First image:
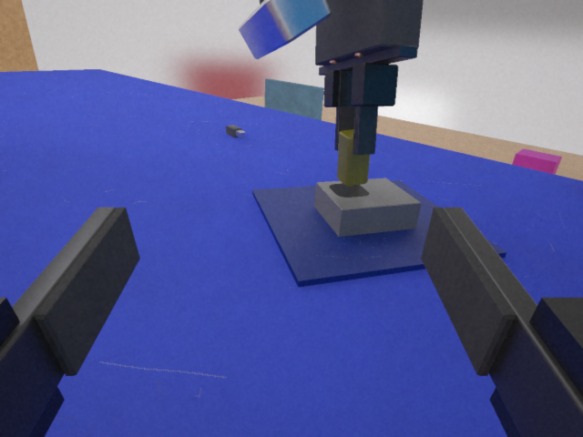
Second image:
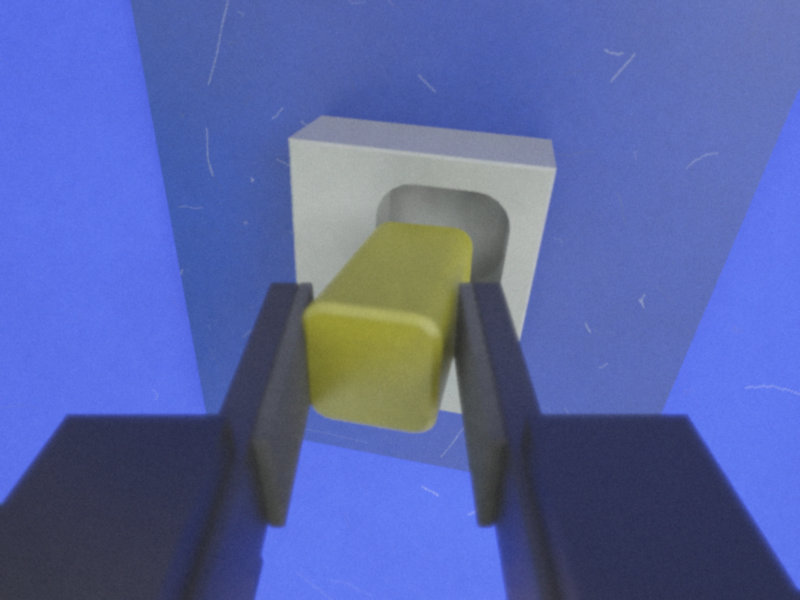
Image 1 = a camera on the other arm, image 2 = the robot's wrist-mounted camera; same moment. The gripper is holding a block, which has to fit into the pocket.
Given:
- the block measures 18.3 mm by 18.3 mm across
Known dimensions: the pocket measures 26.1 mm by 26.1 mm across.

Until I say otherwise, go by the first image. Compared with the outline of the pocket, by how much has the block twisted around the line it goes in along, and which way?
Anticlockwise, 3°.
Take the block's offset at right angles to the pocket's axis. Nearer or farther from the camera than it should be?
nearer
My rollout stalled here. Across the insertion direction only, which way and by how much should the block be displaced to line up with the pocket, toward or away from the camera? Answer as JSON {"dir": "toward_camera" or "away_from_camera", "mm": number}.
{"dir": "away_from_camera", "mm": 1.8}
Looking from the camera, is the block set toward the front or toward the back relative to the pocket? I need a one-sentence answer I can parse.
It is set toward the front.
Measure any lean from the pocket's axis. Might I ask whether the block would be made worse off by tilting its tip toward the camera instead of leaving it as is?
No
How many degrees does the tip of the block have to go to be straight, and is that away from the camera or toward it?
4°, toward the camera
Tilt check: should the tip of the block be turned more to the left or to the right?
left
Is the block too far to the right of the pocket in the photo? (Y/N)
Y
